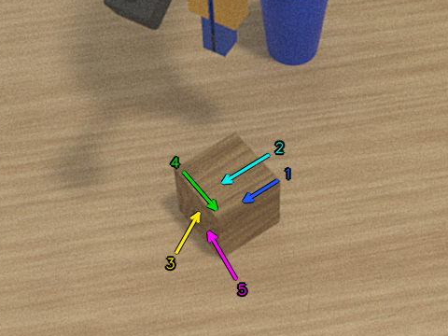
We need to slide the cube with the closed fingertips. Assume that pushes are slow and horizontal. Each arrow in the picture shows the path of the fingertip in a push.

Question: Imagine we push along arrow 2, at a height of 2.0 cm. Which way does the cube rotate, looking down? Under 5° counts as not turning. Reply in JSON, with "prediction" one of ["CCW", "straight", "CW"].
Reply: {"prediction": "CCW"}
